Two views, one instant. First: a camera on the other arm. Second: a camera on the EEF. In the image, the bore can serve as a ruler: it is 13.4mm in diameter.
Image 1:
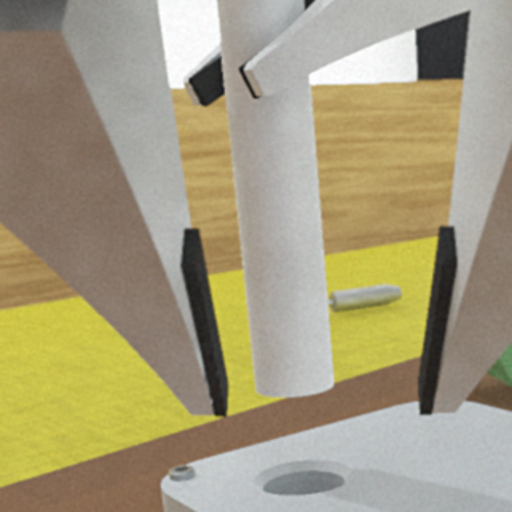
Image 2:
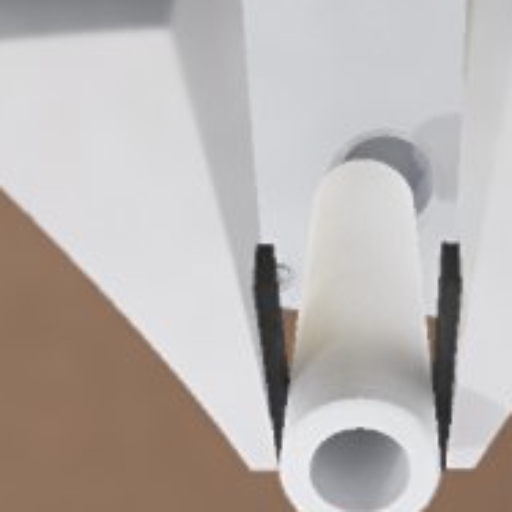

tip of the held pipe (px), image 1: (294, 386)
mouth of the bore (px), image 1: (303, 476)
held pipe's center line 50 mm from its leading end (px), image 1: (264, 50)
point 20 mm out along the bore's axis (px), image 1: (292, 354)
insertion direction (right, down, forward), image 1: [0.07, 0.95, 0.29]
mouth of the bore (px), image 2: (385, 185)
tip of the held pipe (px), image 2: (363, 207)
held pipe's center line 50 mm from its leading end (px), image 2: (360, 404)
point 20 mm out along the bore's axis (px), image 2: (387, 237)
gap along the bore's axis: 14.1 mm
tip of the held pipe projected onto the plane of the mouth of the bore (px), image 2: (364, 172)
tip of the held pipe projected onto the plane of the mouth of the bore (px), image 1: (302, 469)
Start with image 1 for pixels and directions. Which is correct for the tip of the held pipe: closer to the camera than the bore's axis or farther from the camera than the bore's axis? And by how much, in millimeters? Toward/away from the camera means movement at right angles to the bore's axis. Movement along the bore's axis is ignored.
farther, 3.5 mm
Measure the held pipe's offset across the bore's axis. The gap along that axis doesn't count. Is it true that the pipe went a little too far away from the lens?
Yes
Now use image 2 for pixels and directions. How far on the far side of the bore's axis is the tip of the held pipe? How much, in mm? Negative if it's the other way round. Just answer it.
-1.9
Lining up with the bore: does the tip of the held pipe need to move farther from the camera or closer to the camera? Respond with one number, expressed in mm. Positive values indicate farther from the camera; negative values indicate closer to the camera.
1.9
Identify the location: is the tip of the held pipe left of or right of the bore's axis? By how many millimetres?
left, 2.9 mm
